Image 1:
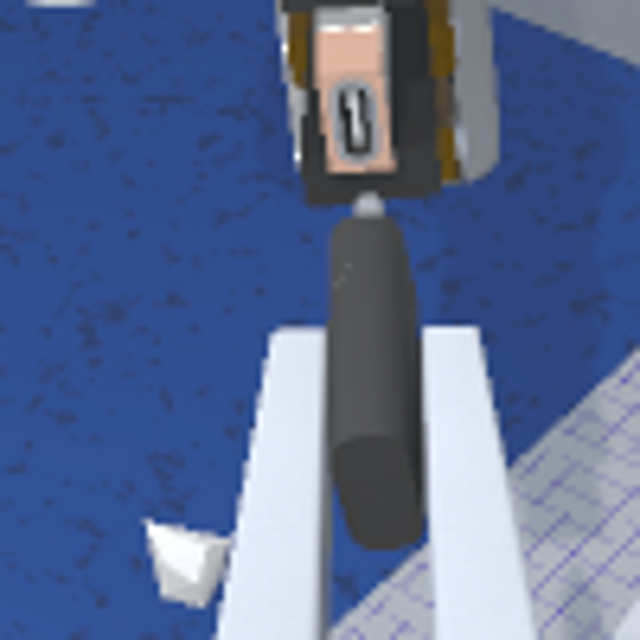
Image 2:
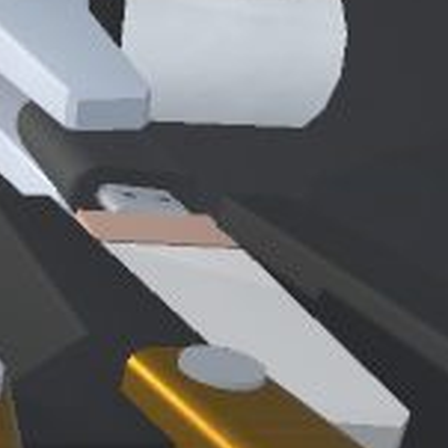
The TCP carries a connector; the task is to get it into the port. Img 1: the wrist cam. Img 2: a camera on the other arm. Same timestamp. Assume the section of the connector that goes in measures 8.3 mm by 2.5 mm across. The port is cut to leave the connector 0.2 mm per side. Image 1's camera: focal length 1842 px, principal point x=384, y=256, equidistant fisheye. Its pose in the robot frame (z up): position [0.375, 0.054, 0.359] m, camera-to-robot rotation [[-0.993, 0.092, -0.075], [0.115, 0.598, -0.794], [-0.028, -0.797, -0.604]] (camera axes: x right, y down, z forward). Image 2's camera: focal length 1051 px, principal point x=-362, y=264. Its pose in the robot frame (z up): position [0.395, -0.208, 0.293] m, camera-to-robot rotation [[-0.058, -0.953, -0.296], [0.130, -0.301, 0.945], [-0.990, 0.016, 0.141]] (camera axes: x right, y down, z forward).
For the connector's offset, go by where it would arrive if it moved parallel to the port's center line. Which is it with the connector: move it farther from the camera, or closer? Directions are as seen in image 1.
Move it closer to the camera, 5 mm.

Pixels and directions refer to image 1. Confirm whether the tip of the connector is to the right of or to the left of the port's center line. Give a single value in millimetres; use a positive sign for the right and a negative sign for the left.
+2

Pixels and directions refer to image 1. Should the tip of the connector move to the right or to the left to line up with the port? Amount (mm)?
left, 2 mm

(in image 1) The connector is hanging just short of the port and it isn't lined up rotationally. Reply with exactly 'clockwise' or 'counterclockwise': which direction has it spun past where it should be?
counterclockwise

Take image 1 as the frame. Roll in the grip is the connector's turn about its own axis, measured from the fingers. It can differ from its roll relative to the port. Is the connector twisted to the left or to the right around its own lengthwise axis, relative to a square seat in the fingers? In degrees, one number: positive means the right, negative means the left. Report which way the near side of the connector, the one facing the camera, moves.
-9

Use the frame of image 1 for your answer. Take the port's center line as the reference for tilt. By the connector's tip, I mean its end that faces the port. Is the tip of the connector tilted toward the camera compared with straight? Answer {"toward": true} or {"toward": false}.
{"toward": false}
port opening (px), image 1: x=355, y=122
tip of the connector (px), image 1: x=374, y=228
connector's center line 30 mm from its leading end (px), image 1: x=377, y=433
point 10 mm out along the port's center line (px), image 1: x=356, y=179
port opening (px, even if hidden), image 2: x=136, y=243
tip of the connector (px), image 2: x=153, y=218
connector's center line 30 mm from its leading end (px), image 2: x=78, y=138
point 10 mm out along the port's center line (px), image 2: x=109, y=209
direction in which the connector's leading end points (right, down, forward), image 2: [-0.11, 0.40, -0.91]
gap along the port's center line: 11 mm
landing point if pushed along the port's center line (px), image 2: x=188, y=257
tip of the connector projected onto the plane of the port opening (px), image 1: x=372, y=162
